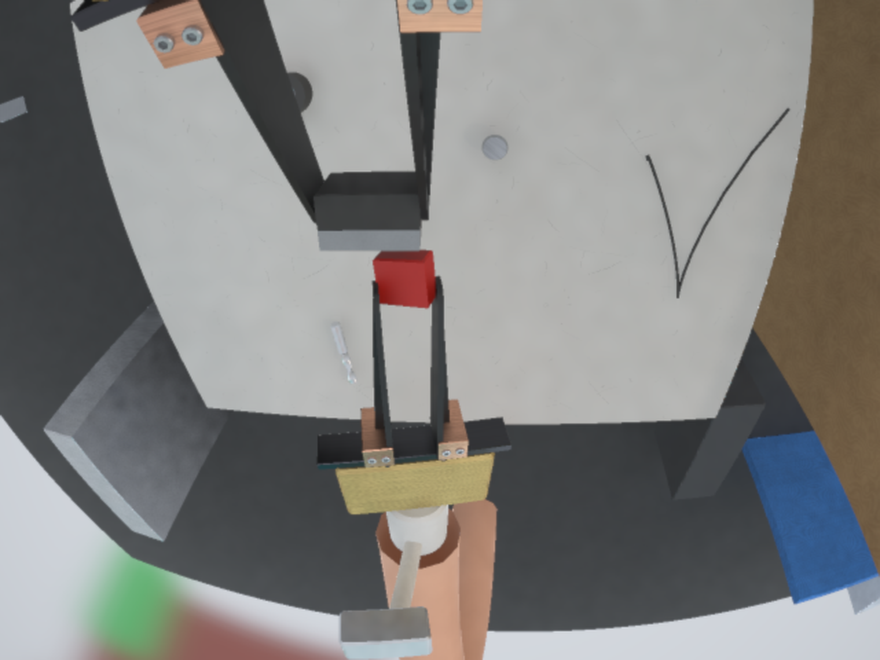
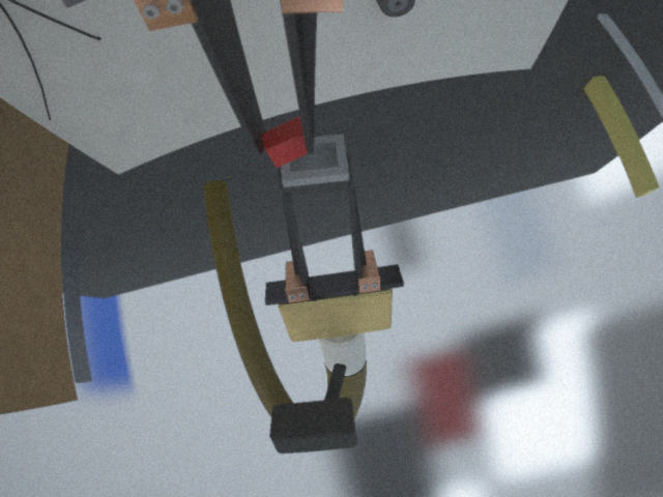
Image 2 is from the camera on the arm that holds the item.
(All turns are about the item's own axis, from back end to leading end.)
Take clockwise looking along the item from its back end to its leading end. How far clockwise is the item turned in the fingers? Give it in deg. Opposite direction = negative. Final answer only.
-26
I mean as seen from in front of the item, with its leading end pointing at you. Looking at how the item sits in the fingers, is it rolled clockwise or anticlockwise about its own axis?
Clockwise
